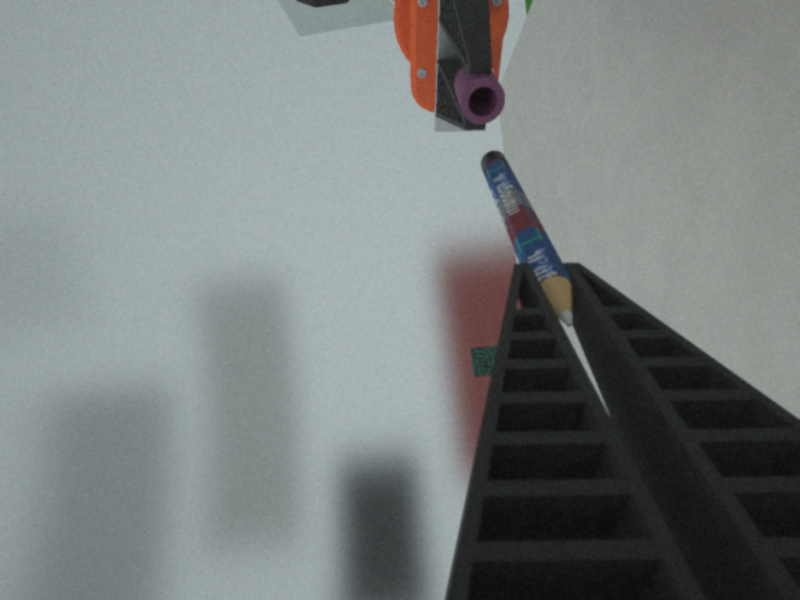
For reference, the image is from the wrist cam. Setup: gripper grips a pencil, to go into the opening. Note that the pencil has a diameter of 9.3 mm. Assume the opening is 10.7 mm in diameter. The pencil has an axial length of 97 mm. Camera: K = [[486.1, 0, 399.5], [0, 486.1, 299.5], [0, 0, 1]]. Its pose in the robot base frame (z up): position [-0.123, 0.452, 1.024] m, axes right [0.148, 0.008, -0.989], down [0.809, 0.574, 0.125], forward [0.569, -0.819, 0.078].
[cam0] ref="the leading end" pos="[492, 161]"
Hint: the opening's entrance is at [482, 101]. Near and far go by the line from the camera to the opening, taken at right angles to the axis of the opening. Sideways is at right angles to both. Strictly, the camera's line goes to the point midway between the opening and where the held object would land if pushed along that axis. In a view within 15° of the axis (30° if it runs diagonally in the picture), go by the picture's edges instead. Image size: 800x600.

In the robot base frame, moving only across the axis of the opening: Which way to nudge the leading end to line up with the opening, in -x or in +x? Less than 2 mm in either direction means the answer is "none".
-x
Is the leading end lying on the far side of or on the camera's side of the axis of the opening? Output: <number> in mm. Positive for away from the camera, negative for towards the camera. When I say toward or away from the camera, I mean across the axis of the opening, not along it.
16.9
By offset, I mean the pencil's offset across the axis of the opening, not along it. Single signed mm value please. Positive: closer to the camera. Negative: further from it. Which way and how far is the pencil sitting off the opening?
-16.9
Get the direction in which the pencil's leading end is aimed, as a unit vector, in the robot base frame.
[-0.01, -1.00, 0.00]
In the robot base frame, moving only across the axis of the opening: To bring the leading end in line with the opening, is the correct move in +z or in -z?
+z
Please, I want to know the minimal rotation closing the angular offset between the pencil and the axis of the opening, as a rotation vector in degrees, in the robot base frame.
[1, 0, -2]
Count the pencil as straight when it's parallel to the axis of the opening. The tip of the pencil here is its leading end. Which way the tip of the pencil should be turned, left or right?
It should be turned to the right.
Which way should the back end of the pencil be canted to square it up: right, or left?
It should be canted left.
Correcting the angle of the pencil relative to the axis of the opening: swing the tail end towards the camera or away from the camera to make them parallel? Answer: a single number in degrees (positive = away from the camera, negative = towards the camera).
1.5
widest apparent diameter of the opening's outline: 31 px
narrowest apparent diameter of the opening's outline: 28 px
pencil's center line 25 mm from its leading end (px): [505, 188]
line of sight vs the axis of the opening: 17.5 degrees
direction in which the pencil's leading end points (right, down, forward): [-0.01, -0.58, 0.82]
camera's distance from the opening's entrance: 19.6 cm
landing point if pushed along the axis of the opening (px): [487, 147]
